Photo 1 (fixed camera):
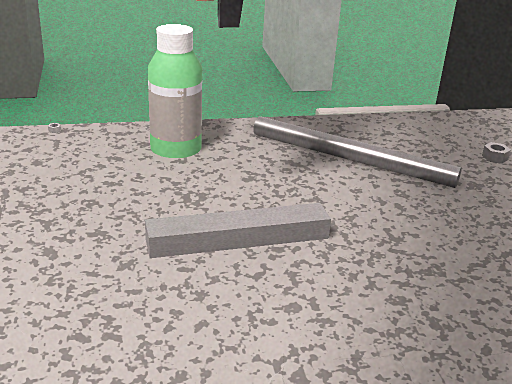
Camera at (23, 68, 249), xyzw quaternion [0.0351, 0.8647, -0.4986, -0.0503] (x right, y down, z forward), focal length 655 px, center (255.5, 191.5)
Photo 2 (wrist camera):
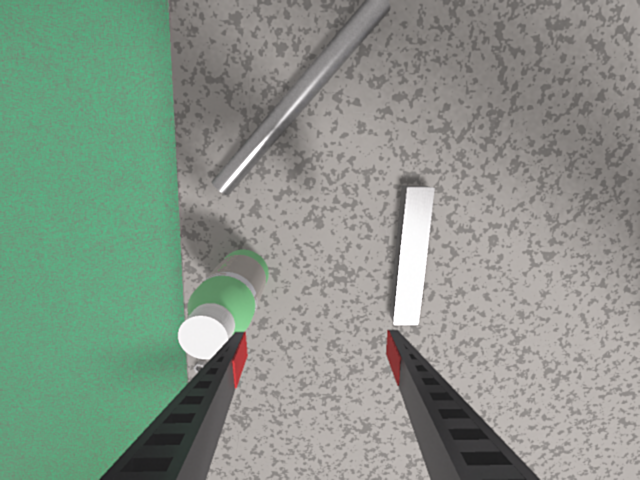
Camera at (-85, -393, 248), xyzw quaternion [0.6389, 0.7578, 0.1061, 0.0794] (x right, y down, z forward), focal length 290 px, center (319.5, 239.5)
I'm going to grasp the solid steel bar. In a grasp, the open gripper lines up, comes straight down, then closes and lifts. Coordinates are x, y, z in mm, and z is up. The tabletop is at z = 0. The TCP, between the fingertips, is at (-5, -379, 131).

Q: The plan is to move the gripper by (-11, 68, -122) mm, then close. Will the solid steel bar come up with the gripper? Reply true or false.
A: true

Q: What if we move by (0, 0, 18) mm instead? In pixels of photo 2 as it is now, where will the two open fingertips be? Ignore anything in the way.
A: (236, 370) and (396, 368)

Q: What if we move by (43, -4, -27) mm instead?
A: (242, 378) and (351, 376)

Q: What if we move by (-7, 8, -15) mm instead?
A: (270, 316) and (397, 314)

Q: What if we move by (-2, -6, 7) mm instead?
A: (229, 348) and (377, 346)

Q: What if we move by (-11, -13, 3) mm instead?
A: (218, 322) and (365, 320)

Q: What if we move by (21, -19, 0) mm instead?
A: (203, 375) and (338, 373)

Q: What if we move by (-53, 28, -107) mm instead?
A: (322, 205) and (405, 204)

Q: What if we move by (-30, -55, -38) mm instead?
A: (168, 240) and (285, 239)
